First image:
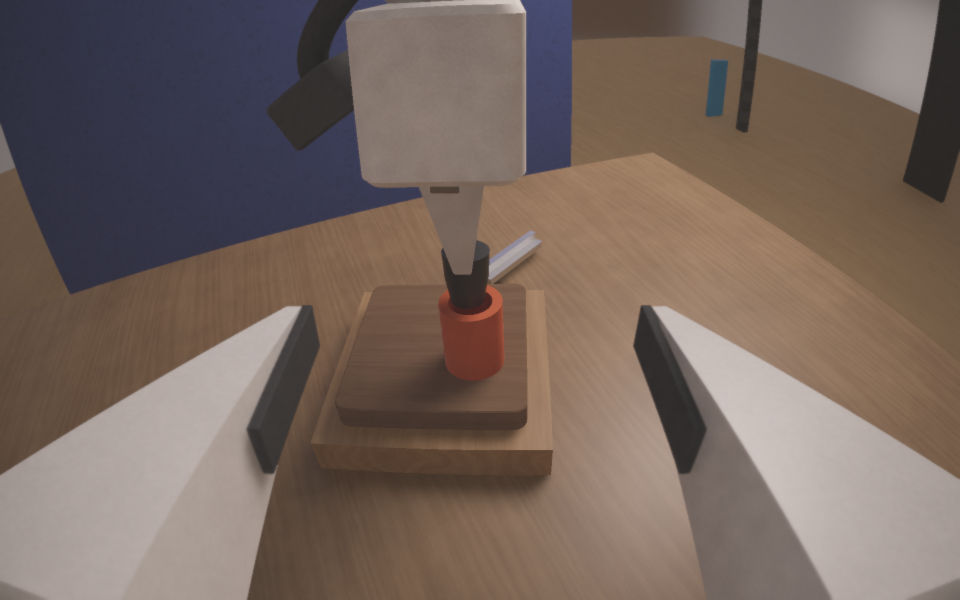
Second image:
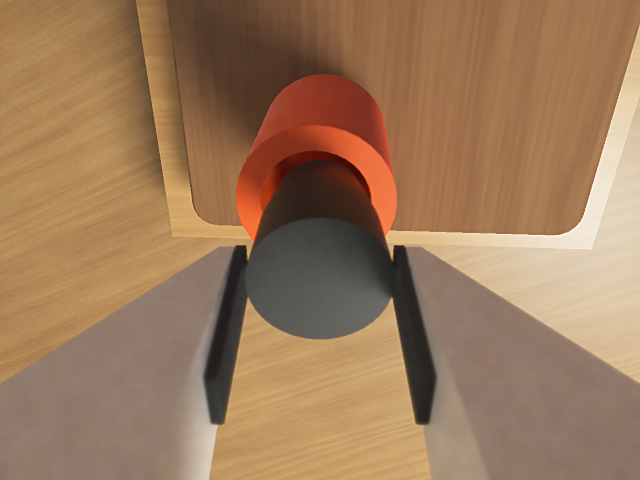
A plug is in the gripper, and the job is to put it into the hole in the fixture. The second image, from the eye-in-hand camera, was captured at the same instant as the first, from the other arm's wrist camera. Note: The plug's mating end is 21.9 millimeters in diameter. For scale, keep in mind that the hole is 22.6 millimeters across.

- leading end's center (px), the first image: [467, 299]
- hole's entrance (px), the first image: [470, 301]
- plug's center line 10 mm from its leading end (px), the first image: [466, 282]
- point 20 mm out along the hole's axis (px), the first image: [467, 268]
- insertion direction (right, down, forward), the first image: [0.06, 0.80, 0.59]
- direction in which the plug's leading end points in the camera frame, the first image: [0.03, 0.83, 0.55]
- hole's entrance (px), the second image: [315, 203]
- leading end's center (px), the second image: [320, 199]
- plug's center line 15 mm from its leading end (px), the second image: [320, 238]
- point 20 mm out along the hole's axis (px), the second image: [309, 256]
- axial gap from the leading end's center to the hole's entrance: 0.6 mm
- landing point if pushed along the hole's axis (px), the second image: [320, 197]
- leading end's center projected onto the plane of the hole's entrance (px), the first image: [467, 300]
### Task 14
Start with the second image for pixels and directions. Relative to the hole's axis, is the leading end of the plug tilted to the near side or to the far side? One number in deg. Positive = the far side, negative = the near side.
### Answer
-1.1
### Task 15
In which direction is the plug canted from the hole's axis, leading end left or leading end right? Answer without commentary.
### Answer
left
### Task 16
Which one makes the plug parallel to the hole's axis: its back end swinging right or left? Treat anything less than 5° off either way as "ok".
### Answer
ok
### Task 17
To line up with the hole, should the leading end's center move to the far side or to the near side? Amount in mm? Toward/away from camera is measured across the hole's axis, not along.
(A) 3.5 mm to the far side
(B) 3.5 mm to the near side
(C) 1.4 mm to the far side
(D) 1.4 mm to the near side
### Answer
C
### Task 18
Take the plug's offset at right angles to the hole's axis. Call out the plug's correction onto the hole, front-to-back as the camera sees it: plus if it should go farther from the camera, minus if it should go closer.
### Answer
+1.4 mm
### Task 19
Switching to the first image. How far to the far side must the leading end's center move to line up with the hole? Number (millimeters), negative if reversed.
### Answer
-1.0
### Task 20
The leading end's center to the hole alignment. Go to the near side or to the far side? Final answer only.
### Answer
near side
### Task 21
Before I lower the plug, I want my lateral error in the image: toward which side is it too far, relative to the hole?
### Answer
The left.
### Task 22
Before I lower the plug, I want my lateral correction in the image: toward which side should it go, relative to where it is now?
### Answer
The right.
